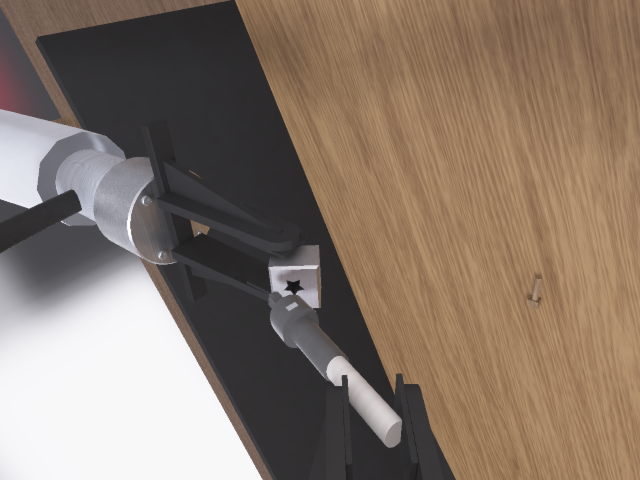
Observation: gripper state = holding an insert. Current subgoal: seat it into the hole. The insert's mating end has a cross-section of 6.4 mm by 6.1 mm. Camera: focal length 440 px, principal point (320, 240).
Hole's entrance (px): (293, 287)
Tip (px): (272, 295)
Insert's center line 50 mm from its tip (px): (344, 377)
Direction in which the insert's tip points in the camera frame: [-0.54, -0.42, 0.73]
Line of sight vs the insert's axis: 43°
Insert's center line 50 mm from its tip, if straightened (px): (255, 402)
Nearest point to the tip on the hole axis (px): (292, 301)
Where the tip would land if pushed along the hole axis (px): (274, 281)
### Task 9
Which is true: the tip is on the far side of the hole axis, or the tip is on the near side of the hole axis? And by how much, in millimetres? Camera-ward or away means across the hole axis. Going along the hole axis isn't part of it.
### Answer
Near side, 2.1 mm
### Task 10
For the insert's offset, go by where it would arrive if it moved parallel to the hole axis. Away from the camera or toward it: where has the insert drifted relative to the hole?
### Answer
Toward it
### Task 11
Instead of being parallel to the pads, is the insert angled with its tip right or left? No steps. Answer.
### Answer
Left
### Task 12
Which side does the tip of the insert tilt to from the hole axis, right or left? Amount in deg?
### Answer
Left, 32°
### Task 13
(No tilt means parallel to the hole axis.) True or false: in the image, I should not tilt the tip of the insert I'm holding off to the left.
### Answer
True
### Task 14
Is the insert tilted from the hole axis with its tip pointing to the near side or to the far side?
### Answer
Far side
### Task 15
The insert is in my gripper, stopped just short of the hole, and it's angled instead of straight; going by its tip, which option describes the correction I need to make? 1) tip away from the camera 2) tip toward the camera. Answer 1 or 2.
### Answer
2
